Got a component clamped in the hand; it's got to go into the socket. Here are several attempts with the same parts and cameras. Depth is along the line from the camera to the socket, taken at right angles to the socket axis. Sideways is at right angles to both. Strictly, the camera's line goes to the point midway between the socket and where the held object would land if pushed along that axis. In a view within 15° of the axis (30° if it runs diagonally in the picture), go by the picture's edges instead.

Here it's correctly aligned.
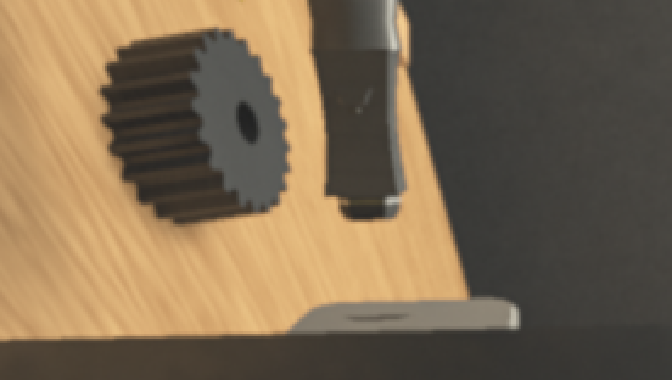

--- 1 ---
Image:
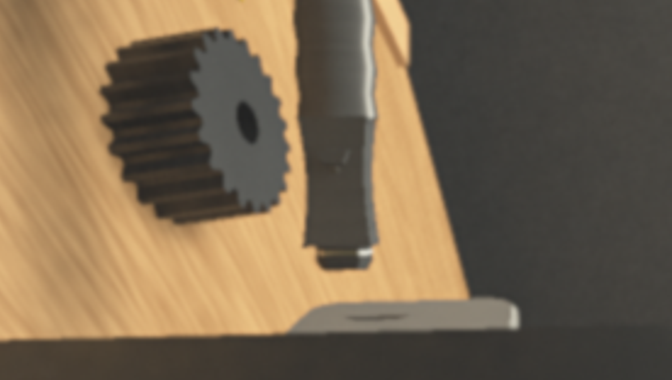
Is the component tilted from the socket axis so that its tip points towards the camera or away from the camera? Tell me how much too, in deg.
Towards, 8.5°
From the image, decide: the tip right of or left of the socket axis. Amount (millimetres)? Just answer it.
Left, 5.7 mm
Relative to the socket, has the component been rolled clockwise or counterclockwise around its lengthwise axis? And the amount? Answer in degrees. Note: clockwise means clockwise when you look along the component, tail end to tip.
Counterclockwise, 1.7°
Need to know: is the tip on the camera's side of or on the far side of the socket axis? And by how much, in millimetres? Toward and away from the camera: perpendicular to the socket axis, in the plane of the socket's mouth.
Far side, 10.7 mm

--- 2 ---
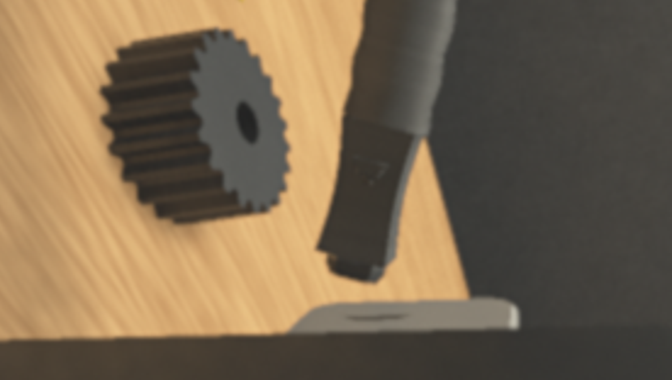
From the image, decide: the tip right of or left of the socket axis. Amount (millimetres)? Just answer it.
Left, 4.2 mm
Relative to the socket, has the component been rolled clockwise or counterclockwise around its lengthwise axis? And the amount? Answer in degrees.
Clockwise, 1.6°
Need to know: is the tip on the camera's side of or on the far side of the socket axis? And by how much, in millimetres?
Far side, 1.9 mm

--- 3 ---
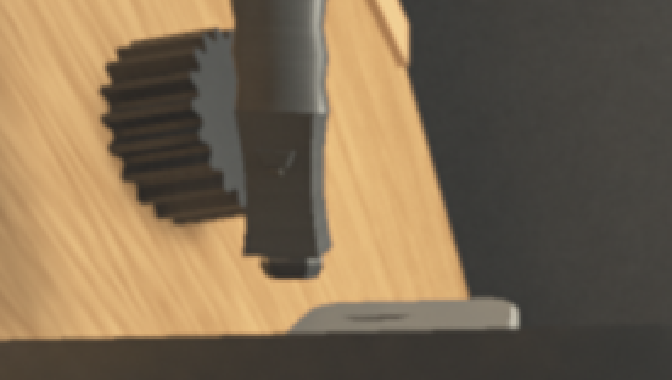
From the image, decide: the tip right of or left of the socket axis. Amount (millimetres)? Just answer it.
Left, 15.3 mm
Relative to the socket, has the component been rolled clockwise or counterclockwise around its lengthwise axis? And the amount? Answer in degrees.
Counterclockwise, 1.3°

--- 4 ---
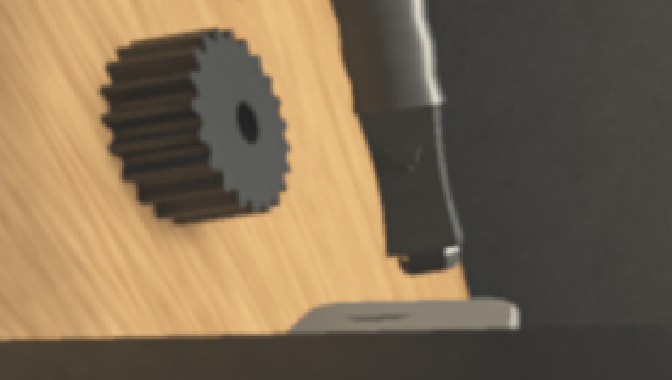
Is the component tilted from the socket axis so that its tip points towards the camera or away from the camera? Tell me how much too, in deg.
Away, 0.1°
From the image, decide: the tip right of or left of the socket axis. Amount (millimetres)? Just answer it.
Right, 10.8 mm
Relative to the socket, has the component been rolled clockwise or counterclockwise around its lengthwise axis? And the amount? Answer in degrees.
Counterclockwise, 3.0°
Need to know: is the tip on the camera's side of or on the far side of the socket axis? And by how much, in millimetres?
Camera's side, 4.5 mm

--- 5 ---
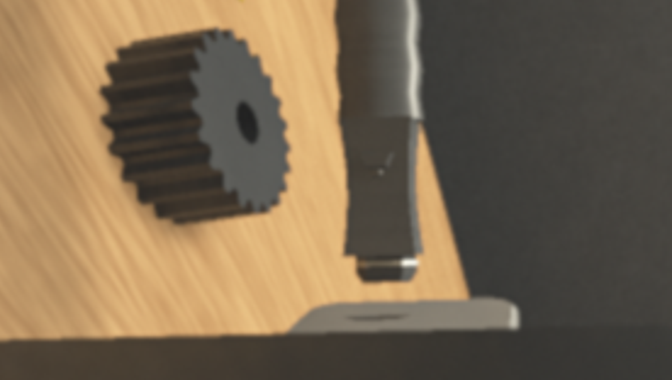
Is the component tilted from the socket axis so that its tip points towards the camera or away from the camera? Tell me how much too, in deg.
Towards, 12.4°
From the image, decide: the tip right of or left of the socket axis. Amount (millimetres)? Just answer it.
Right, 2.2 mm
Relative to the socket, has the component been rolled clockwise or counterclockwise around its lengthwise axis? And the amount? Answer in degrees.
0.0°
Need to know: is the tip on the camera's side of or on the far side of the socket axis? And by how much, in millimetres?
Camera's side, 2.4 mm

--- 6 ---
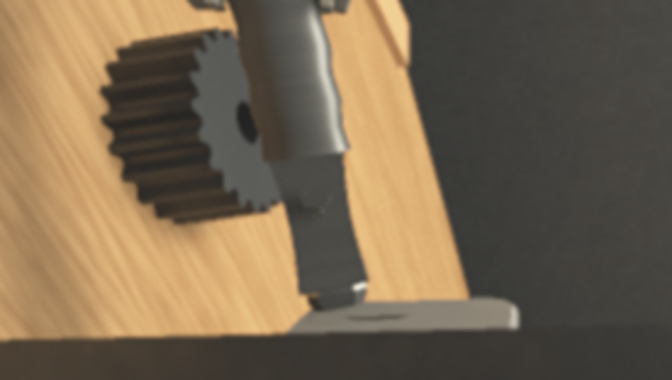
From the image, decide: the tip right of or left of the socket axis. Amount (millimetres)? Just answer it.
Left, 7.0 mm
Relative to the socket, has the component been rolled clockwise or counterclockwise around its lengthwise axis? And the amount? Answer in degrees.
Counterclockwise, 15.7°
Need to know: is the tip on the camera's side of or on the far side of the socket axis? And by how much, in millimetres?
Far side, 6.4 mm

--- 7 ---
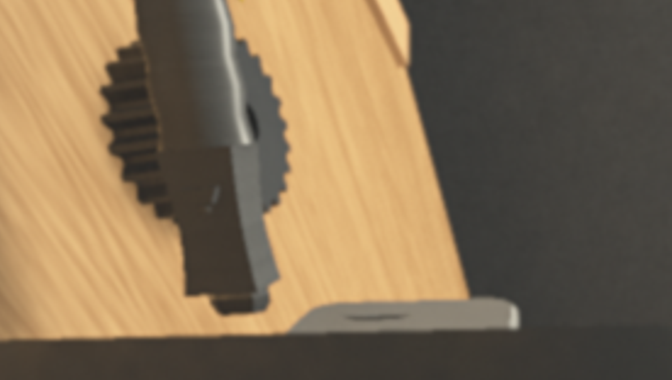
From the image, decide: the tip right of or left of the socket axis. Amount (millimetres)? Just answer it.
Left, 24.6 mm
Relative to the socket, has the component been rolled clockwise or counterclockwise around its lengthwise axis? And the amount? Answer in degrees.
Clockwise, 4.5°
